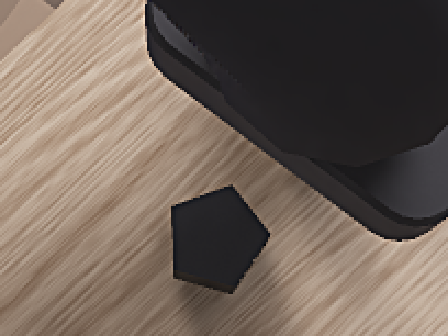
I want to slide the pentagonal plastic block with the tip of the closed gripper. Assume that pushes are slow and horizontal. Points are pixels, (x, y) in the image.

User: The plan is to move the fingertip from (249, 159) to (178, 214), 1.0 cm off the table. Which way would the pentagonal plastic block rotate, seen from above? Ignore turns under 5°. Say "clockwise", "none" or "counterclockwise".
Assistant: counterclockwise
